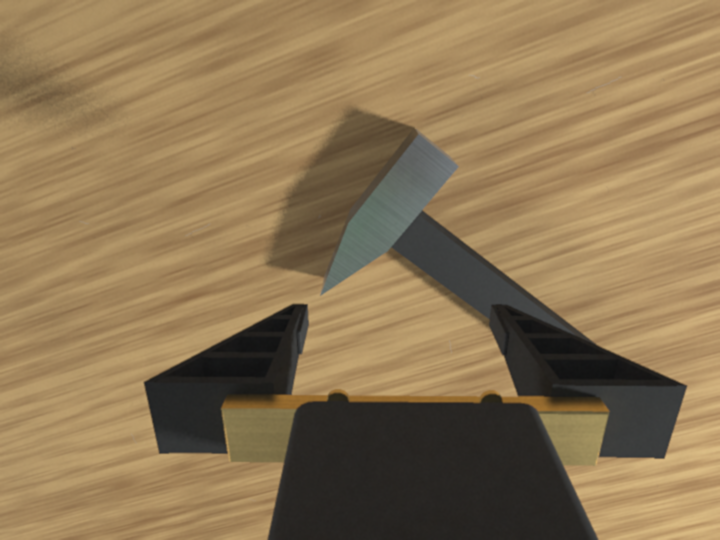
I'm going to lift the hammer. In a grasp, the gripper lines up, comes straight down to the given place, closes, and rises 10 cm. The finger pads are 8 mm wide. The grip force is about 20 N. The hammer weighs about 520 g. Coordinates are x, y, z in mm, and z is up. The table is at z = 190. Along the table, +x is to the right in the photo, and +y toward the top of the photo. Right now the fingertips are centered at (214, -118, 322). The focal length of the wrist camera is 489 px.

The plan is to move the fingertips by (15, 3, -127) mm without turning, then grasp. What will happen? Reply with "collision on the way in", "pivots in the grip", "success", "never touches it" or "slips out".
collision on the way in

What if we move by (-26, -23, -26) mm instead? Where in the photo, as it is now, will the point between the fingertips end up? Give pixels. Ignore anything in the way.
(331, 333)

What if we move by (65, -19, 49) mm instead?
(655, 469)

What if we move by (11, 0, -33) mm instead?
(420, 275)

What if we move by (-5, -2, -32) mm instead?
(382, 281)

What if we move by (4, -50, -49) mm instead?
(397, 358)

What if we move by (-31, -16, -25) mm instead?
(316, 318)

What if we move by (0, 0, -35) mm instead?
(393, 273)

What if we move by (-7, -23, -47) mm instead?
(376, 310)
